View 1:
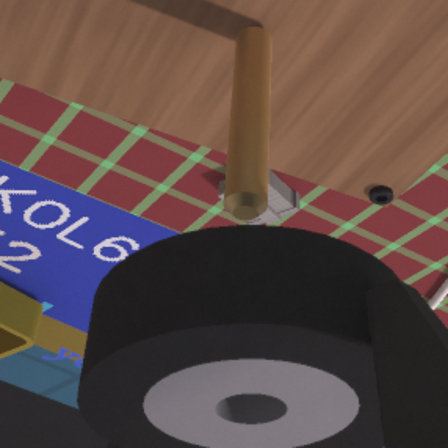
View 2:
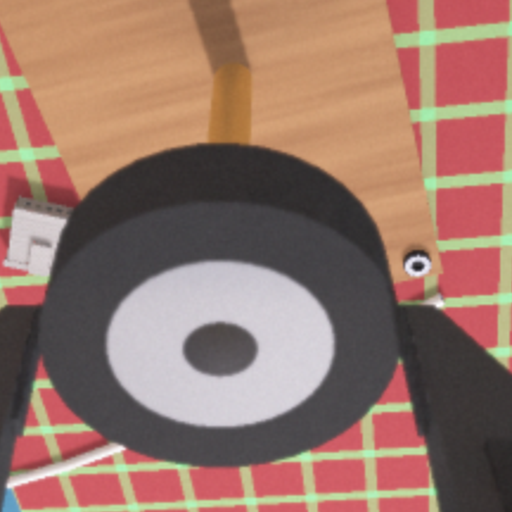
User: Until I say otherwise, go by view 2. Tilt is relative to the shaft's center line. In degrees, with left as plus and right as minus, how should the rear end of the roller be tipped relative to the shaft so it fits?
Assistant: +2.6°
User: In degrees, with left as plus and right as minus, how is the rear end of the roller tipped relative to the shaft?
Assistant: -2.6°
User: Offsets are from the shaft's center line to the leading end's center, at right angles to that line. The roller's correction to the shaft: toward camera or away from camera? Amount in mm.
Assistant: Toward camera, 2.3 mm.
